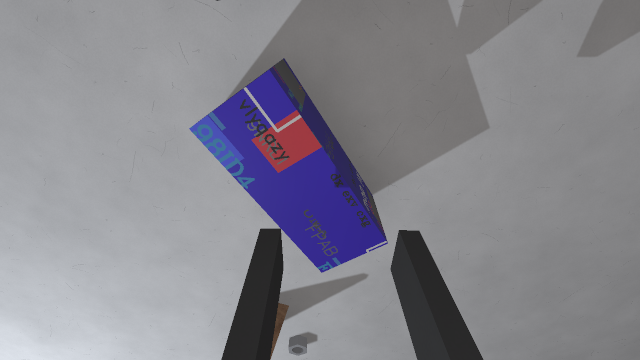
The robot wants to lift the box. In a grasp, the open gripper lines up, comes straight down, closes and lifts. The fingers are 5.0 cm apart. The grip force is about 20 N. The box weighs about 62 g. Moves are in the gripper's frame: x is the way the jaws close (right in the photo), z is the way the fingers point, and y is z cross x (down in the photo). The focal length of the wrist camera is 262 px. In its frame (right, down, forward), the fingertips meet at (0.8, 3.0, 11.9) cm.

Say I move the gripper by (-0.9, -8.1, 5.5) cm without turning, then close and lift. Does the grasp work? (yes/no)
no

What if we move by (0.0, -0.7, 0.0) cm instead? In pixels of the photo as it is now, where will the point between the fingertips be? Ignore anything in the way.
(339, 234)

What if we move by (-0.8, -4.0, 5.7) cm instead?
(321, 121)

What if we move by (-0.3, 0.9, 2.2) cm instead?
(328, 230)

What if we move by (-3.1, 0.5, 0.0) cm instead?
(270, 254)

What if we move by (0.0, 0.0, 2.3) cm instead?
(335, 215)

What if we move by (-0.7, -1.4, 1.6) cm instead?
(322, 201)

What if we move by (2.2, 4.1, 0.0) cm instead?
(375, 304)

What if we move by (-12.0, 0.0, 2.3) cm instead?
(106, 212)
